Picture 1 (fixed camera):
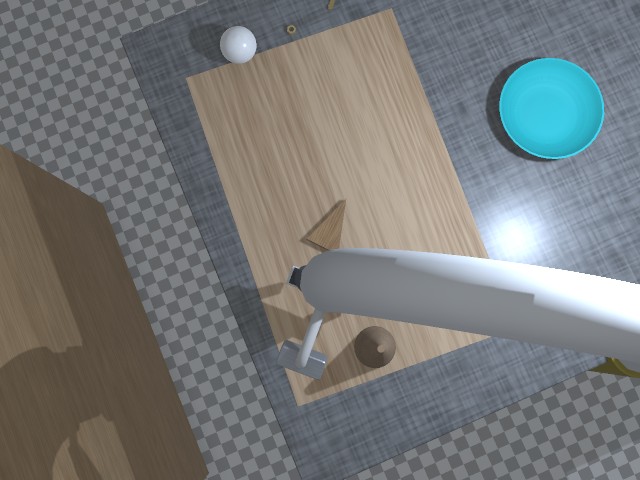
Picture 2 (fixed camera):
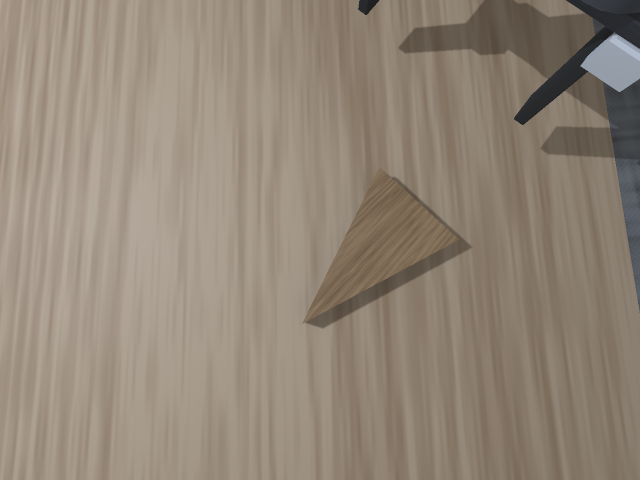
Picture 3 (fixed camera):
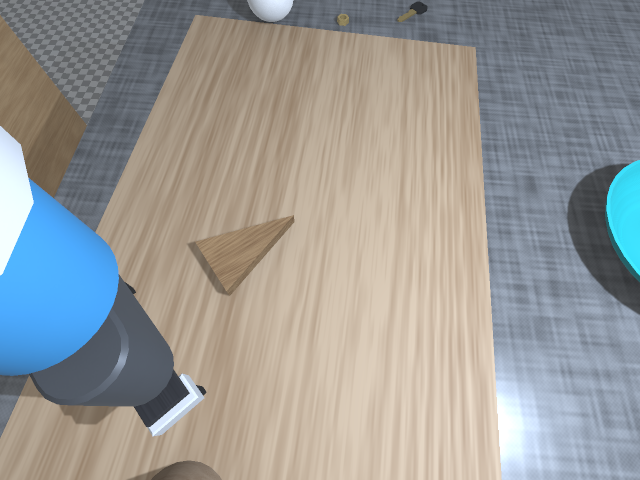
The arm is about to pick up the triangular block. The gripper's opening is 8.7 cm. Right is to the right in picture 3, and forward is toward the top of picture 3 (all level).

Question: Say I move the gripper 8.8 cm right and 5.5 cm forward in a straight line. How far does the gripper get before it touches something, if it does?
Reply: All the way
